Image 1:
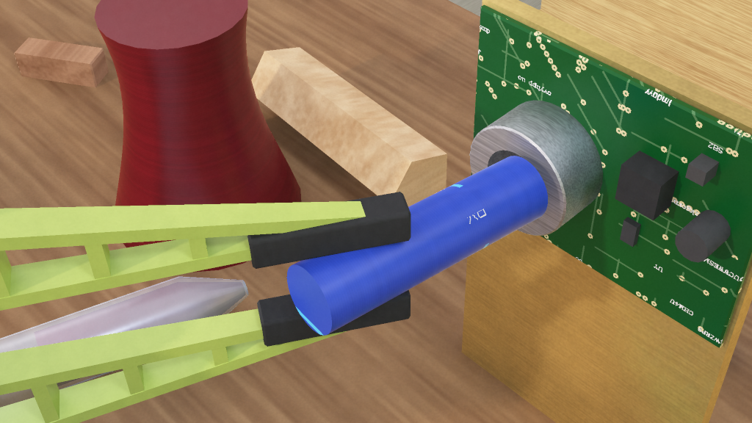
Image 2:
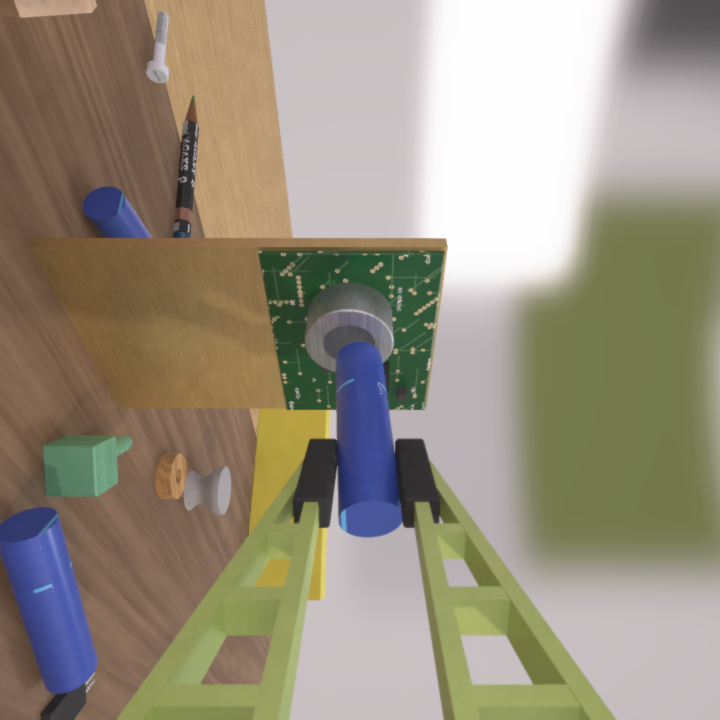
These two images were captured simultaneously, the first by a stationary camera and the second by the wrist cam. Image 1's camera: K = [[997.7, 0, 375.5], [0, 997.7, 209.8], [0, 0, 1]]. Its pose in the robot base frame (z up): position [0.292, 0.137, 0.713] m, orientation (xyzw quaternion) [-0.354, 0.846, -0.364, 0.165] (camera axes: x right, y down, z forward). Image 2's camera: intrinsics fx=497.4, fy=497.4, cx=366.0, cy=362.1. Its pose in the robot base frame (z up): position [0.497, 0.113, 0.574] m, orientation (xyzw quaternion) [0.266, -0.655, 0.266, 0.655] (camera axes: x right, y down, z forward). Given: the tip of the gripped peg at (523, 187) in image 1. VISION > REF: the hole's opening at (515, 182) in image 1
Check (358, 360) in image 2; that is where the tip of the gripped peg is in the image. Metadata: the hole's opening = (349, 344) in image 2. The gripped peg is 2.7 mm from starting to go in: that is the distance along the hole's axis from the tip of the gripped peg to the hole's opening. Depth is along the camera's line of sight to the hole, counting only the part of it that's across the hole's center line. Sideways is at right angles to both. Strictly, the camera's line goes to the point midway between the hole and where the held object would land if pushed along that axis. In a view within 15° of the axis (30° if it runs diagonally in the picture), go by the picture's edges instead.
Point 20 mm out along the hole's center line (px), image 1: (452, 227)
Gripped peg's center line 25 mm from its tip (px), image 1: (434, 234)
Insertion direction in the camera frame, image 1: [0.72, -0.48, 0.50]
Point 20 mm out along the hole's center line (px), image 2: (347, 394)
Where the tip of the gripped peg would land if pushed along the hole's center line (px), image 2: (358, 354)
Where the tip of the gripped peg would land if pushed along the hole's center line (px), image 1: (531, 181)
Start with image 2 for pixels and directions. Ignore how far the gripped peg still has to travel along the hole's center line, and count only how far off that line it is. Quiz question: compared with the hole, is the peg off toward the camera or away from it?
Away from it
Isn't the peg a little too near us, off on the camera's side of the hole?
No
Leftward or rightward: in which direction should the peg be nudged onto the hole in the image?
Leftward
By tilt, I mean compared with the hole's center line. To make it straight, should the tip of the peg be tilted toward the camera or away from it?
The tip should be tilted 6° toward the camera.
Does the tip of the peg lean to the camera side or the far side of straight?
It leans to the far side, by 6°.
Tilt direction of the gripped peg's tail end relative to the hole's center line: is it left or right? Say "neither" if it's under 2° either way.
Right
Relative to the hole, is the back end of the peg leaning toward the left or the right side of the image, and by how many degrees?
Toward the right side, 3 degrees
